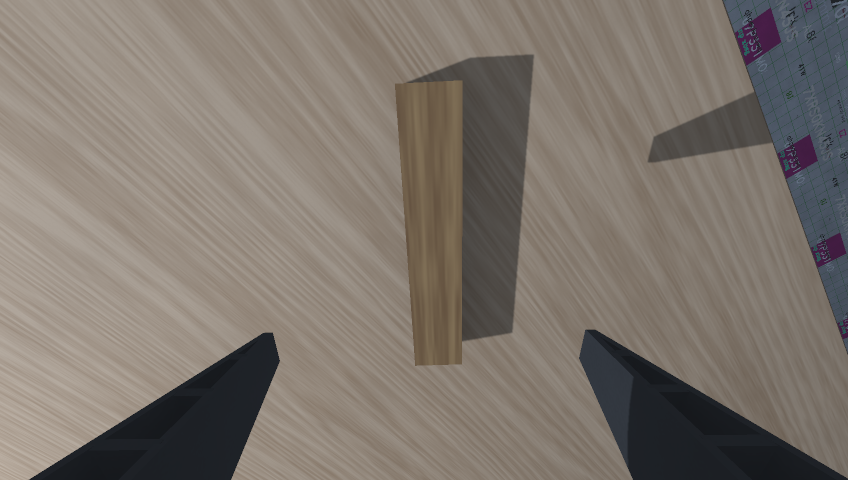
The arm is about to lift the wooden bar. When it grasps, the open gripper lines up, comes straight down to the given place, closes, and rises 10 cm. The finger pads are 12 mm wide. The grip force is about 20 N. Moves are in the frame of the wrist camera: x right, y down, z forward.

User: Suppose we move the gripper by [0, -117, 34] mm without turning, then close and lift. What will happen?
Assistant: The fingers miss it, and close on air.
